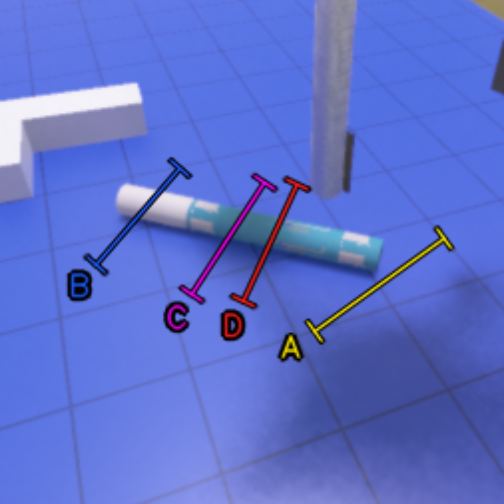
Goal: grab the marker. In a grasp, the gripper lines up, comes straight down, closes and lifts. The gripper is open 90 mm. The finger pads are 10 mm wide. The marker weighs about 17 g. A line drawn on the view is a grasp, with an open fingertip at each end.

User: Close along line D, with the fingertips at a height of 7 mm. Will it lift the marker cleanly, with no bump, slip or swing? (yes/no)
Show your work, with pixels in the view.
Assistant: Open fingertips: [243, 301] and [297, 184]
Way in: clear.
The fingers overlap it by 9 mm from their tips.
Width at the pads: 16 mm
Once gripped, the pads press on it head-on.
Weight: about 17 g
Center of mass: [245, 226], 16 mm horizontally from the middle of where it's gripped
The pads can hold that.
Answer: yes
